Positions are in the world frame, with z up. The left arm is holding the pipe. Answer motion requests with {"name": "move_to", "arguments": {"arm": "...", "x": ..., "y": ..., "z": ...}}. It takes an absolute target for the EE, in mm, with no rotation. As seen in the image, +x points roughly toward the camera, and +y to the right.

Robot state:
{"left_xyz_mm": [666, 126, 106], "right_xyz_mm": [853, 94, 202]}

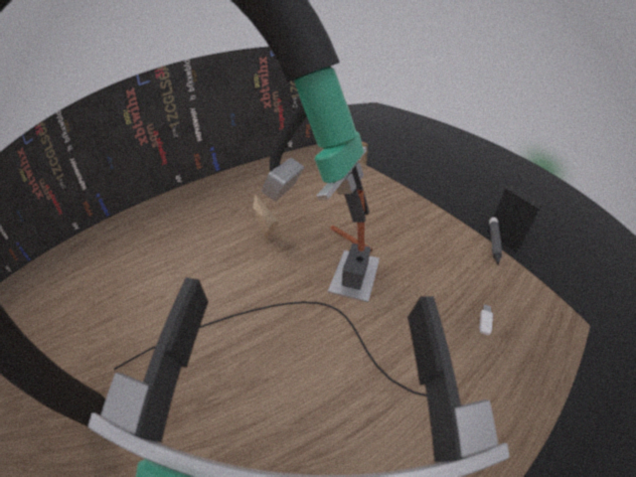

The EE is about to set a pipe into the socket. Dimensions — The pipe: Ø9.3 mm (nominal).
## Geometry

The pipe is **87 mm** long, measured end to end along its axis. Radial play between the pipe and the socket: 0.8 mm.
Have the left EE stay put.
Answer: {"name": "move_to", "arguments": {"arm": "left", "x": 666, "y": 126, "z": 106}}
